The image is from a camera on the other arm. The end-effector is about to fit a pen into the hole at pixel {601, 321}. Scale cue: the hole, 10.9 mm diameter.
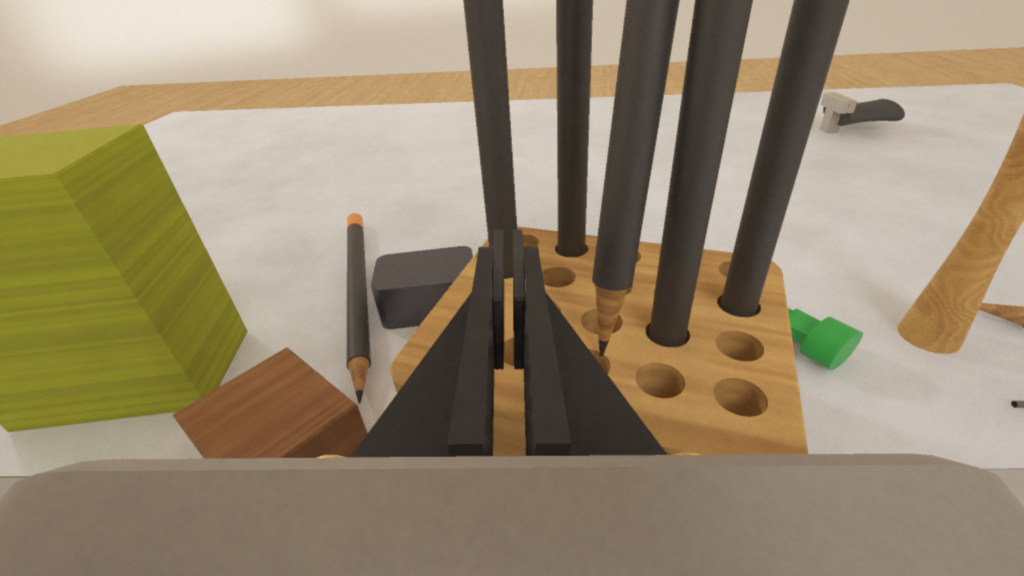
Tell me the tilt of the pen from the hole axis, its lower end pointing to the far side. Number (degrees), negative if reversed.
-10

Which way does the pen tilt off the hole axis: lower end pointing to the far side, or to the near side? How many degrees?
Near side, 10°

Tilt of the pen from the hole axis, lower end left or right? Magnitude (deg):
Left, 4°

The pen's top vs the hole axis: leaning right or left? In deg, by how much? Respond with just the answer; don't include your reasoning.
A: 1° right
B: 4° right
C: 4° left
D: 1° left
B

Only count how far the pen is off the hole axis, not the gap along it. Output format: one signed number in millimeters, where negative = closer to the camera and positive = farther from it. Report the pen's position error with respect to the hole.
-13.2

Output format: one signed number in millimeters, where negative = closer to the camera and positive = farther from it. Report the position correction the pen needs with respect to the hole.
13.2
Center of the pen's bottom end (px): (601, 355)
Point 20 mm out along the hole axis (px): (605, 256)
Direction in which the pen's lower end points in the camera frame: [-0.04, 0.89, 0.45]
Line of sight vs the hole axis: 50°
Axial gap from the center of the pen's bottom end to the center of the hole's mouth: 0.2 mm
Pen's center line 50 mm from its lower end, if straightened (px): (614, 153)
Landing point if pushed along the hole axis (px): (601, 356)
